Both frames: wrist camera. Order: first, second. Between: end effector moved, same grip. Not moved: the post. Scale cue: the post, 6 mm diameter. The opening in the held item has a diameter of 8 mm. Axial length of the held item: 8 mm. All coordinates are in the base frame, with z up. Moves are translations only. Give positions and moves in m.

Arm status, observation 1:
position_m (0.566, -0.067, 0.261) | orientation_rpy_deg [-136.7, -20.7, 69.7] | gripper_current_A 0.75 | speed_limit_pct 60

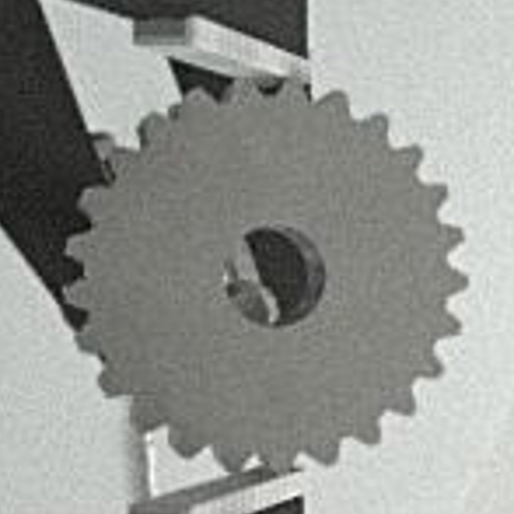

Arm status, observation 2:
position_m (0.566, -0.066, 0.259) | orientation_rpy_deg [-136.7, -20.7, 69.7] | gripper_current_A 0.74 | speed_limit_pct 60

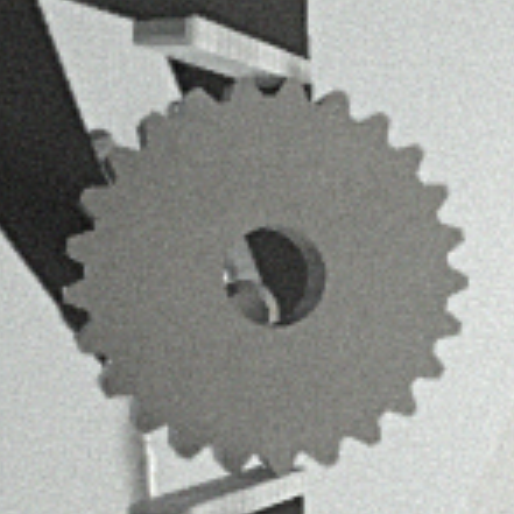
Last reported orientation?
[-136.7, -20.7, 69.7]
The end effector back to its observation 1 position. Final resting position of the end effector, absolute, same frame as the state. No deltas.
(0.566, -0.067, 0.261)
